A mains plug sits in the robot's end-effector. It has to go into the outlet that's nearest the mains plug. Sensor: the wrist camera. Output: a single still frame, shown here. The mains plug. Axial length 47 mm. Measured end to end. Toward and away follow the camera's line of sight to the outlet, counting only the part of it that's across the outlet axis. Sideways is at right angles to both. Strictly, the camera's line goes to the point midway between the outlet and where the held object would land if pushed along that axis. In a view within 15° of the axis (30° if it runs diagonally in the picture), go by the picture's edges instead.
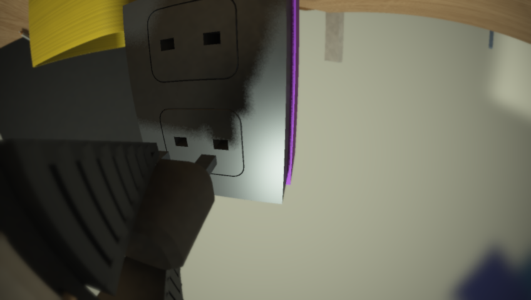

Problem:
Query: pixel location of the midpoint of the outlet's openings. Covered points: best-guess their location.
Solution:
(199, 143)
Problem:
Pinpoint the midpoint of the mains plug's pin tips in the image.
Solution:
(185, 156)
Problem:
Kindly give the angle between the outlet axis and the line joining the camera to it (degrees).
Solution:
38
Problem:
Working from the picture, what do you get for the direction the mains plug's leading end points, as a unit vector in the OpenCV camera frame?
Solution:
[0.15, -0.47, 0.87]
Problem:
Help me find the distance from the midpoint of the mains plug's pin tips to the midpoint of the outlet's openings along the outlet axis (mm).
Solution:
16.3
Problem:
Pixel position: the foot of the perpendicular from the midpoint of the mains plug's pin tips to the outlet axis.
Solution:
(183, 160)
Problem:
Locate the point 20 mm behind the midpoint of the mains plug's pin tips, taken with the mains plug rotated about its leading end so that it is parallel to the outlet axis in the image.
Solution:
(159, 184)
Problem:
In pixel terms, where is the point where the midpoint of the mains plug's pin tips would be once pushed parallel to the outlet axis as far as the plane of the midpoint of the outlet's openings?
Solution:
(202, 139)
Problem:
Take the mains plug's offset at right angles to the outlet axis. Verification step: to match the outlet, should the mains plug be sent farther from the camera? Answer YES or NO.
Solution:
YES
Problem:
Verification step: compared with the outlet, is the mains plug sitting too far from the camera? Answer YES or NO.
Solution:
NO
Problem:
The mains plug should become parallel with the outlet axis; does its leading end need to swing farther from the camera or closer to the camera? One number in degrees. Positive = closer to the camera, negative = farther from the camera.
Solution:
2
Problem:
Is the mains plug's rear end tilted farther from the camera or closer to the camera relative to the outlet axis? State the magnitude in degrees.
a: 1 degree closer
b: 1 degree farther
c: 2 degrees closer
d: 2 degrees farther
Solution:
c
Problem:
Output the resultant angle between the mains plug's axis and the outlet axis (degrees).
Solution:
3
